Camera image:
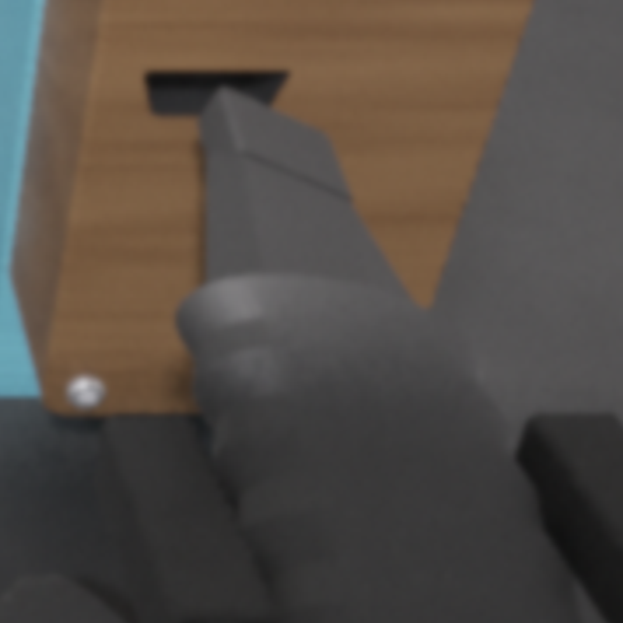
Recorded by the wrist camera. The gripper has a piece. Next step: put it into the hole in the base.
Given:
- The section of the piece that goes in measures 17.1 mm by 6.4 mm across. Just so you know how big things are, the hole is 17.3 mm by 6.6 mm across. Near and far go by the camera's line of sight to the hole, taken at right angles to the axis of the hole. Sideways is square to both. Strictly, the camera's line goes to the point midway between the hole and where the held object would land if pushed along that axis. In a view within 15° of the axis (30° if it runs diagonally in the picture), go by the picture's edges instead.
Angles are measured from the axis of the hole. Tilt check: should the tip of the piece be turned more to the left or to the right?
left
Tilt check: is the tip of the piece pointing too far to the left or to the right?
right
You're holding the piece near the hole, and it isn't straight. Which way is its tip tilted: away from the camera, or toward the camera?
toward
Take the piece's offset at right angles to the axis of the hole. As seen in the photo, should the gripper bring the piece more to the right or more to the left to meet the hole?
It should bring it more to the left.
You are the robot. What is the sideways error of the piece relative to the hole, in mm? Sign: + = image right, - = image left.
+2.6 mm
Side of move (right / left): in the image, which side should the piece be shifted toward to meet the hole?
Left
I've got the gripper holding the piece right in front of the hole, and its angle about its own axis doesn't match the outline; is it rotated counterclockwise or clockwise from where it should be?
It's rotated 30° clockwise from where it should be.
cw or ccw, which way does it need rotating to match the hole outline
ccw
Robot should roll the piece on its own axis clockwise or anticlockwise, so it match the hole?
anticlockwise
